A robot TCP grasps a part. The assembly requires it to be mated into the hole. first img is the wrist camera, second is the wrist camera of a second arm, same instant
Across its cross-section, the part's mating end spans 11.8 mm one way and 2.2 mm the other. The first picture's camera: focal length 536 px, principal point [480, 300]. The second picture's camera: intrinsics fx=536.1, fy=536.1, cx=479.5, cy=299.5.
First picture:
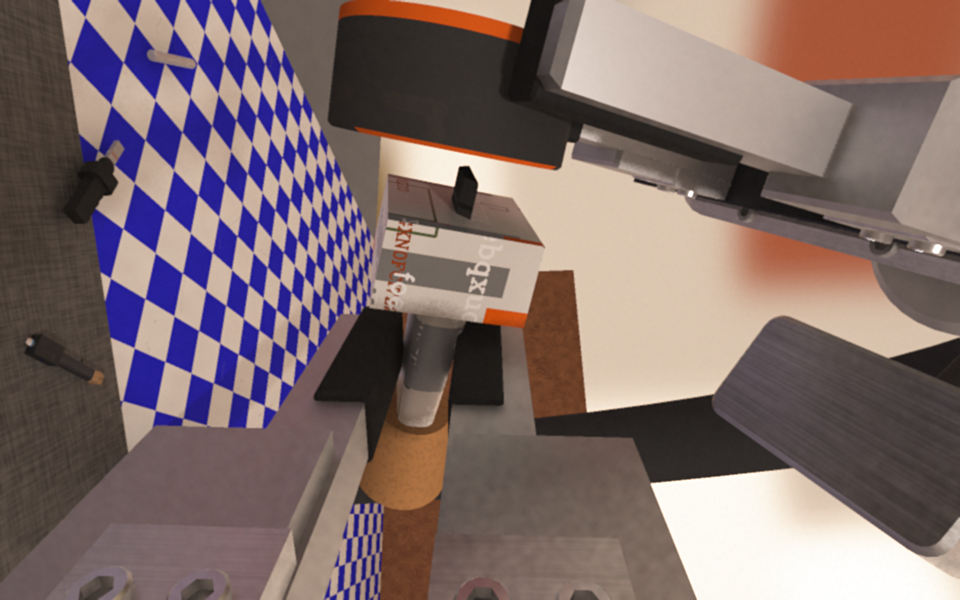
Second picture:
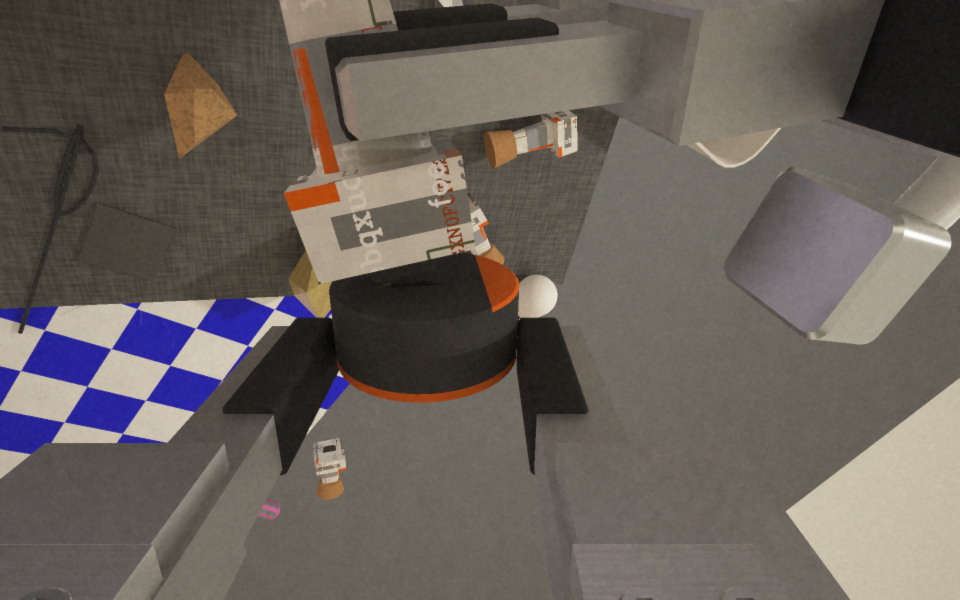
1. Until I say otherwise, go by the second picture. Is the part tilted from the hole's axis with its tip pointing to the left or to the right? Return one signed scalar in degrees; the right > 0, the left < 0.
+11
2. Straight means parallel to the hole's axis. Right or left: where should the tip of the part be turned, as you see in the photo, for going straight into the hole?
left
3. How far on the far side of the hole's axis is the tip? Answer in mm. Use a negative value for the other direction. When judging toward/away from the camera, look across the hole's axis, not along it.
-3
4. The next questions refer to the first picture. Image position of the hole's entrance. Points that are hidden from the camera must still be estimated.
[453, 149]
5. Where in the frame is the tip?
[467, 172]
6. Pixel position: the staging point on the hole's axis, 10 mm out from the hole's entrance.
[443, 209]
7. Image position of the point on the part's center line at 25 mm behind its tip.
[438, 300]
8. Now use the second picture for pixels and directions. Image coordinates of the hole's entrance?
[410, 284]
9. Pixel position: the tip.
[405, 274]
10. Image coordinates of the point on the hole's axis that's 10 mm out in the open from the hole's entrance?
[408, 234]
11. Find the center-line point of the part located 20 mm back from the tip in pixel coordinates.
[377, 167]
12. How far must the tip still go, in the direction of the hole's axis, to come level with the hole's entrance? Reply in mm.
3 mm
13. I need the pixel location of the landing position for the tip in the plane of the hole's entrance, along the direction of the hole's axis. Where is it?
[406, 290]
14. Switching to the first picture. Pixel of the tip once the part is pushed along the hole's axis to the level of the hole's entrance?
[471, 152]
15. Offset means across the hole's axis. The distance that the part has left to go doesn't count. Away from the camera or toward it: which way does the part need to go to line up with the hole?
toward
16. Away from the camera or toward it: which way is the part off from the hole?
away
